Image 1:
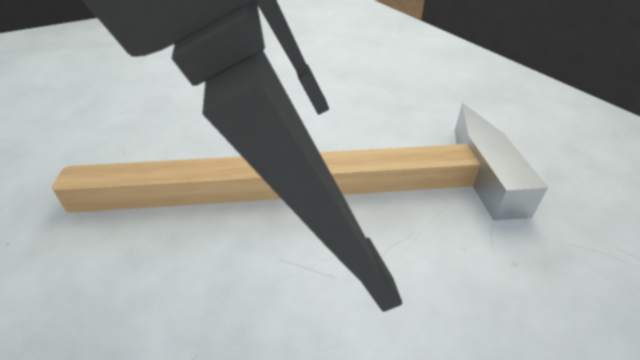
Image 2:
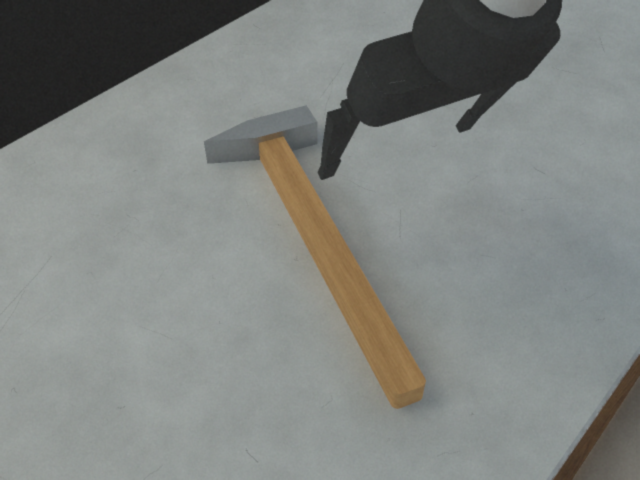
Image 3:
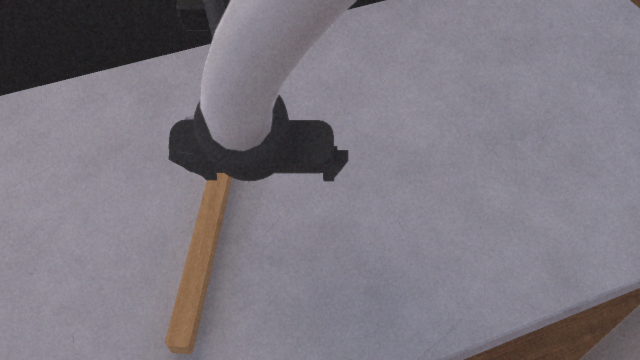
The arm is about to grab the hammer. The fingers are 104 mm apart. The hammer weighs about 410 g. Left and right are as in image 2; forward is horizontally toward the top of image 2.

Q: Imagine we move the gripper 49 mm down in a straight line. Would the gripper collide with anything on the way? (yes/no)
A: yes
